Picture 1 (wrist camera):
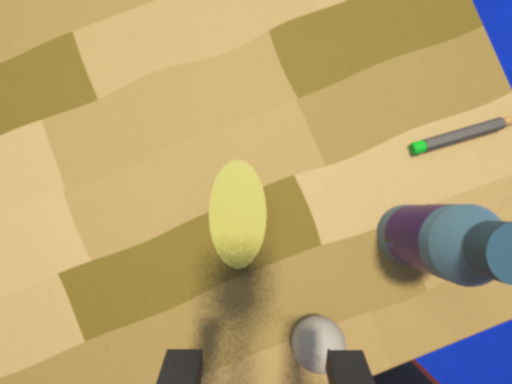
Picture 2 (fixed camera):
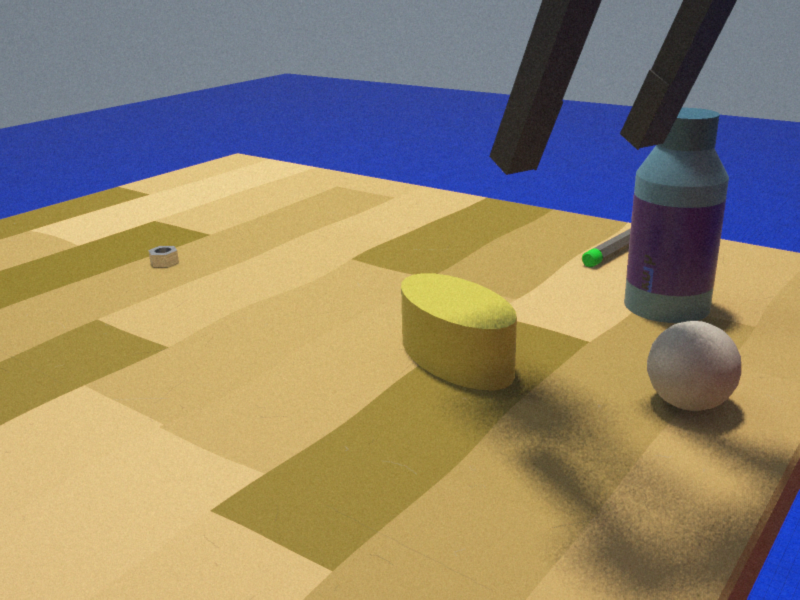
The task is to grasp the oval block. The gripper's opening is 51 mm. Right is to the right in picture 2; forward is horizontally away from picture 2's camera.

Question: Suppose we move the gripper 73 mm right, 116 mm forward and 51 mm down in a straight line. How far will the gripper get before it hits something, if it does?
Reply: About 72 mm
